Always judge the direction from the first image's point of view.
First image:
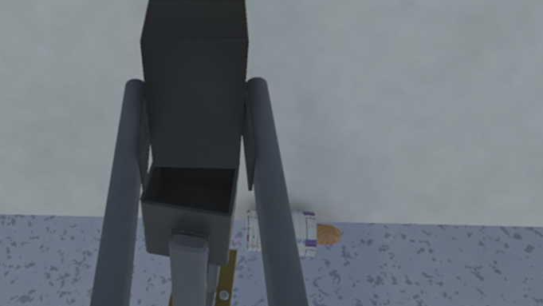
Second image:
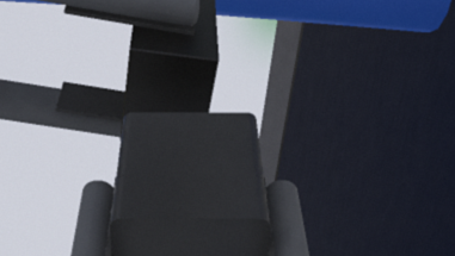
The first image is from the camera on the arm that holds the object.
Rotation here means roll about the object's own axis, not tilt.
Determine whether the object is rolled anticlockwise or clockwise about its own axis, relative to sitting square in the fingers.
clockwise

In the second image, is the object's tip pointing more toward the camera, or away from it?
toward
